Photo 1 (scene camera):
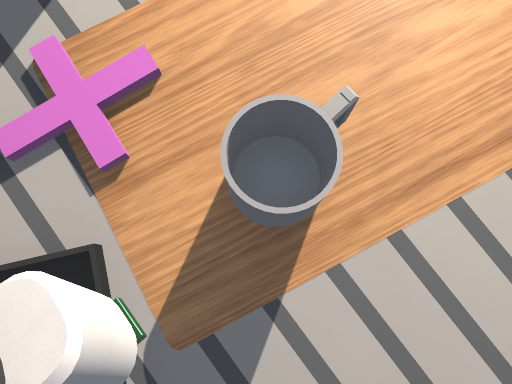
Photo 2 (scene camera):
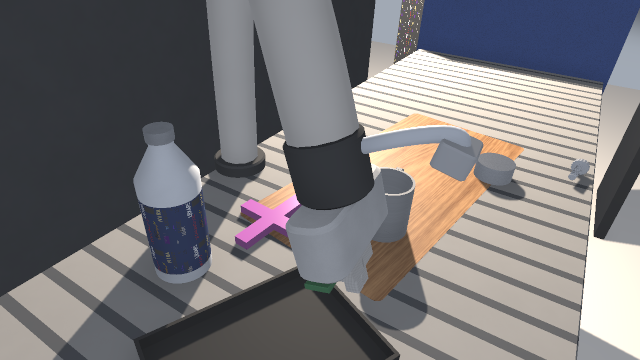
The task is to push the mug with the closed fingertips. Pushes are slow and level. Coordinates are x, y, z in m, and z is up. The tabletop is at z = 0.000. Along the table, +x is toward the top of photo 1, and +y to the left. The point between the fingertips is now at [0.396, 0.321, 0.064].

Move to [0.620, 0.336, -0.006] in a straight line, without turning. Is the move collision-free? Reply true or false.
false
